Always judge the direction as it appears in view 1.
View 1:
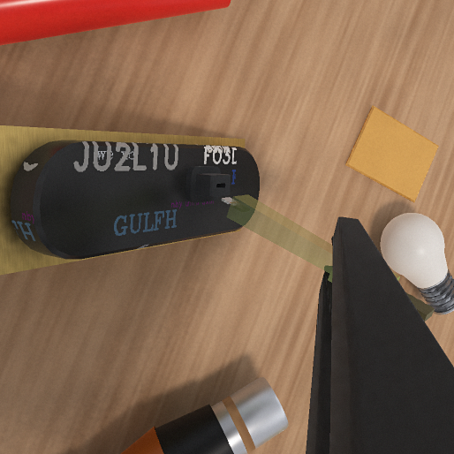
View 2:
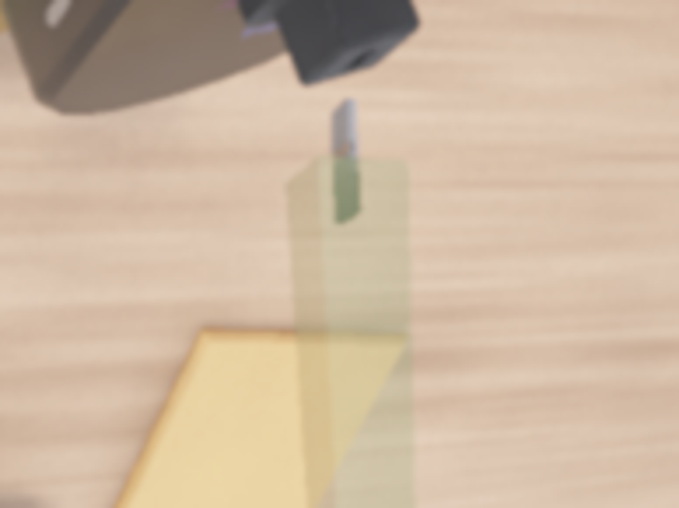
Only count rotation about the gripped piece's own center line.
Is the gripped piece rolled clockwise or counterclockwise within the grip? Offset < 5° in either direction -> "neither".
Clockwise

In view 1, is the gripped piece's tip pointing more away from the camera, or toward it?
Away
